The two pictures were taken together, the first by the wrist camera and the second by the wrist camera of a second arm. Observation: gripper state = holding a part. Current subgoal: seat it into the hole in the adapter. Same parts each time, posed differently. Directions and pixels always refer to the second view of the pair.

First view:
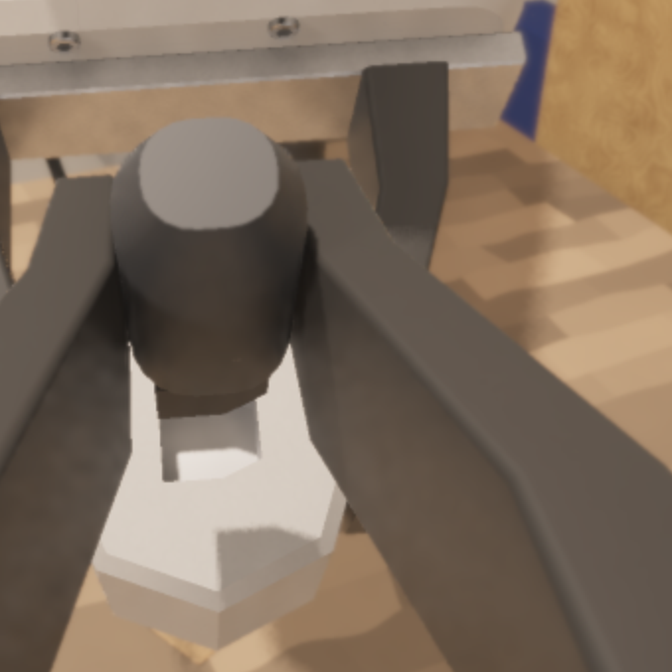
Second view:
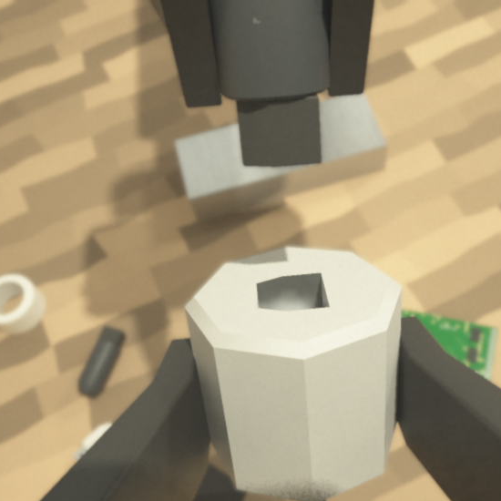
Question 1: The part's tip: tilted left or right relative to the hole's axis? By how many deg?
0°
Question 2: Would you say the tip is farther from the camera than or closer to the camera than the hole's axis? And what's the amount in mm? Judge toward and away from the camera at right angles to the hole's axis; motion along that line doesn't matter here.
0.0 mm
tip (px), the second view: (280, 155)

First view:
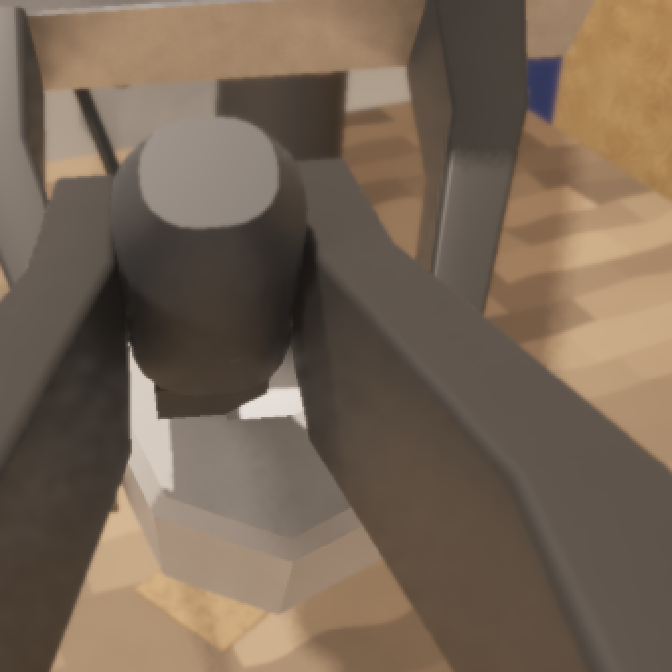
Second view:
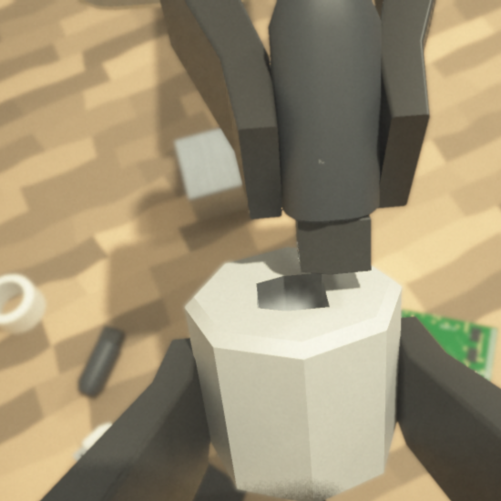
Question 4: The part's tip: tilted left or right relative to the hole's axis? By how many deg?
0°
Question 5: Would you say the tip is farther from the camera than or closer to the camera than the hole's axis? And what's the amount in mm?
2.0 mm farther
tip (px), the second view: (332, 258)

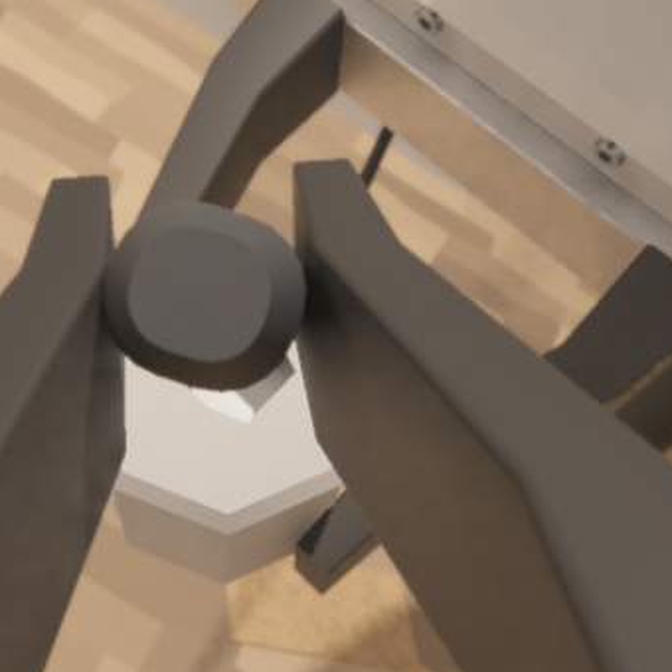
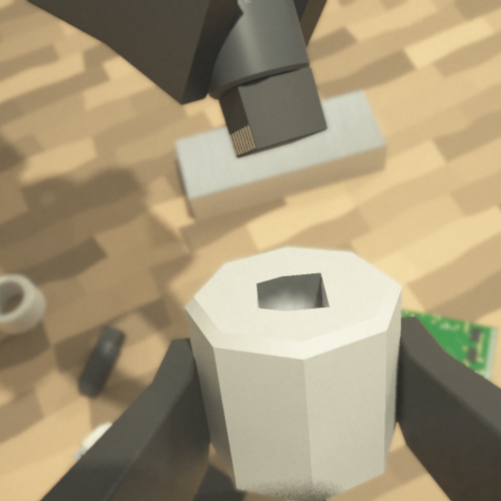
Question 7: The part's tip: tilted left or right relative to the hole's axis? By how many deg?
12° right
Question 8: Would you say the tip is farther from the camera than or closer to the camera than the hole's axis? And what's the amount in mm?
3.0 mm farther
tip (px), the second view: (278, 145)

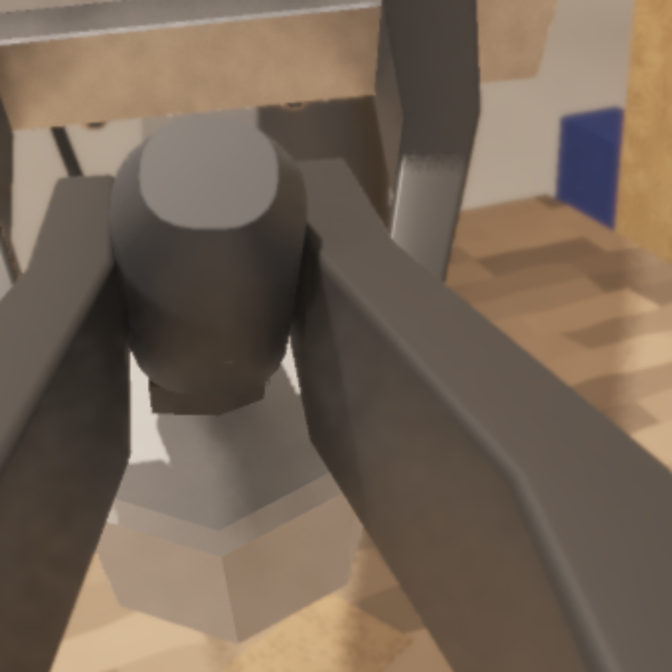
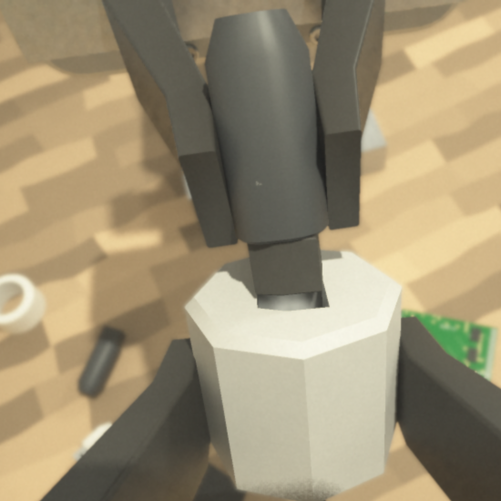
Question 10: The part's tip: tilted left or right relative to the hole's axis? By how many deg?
4° right
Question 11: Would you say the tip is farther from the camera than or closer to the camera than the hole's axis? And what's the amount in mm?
1.5 mm farther
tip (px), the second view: (290, 281)

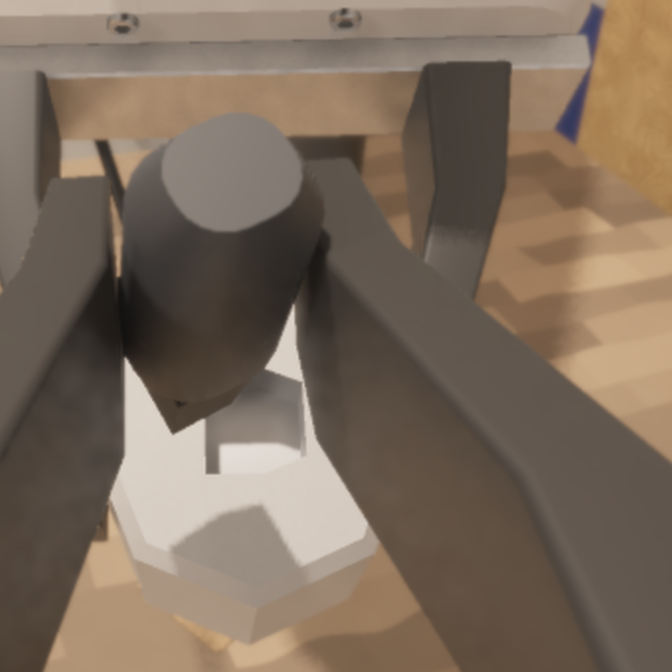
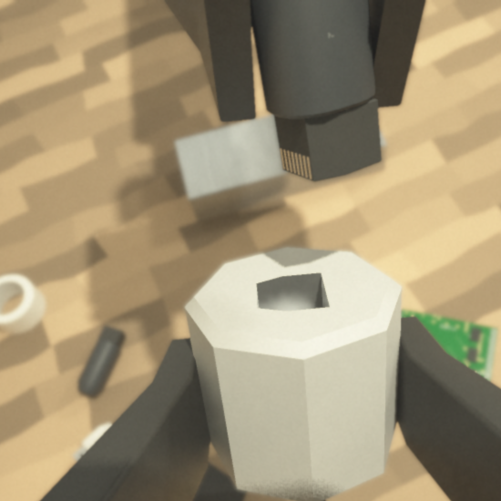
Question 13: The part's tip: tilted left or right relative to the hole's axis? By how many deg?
5° right
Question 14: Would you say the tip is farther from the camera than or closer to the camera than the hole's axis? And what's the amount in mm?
0.4 mm farther
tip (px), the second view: (328, 165)
